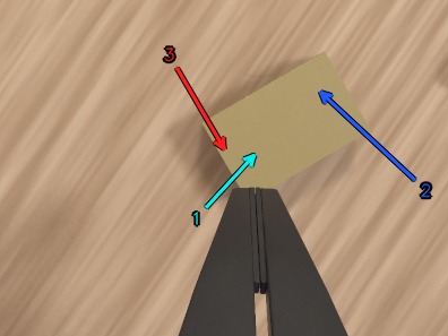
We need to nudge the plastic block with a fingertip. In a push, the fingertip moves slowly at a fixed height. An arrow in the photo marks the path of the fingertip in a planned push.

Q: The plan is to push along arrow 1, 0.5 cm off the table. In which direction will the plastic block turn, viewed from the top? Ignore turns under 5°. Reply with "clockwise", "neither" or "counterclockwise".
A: neither
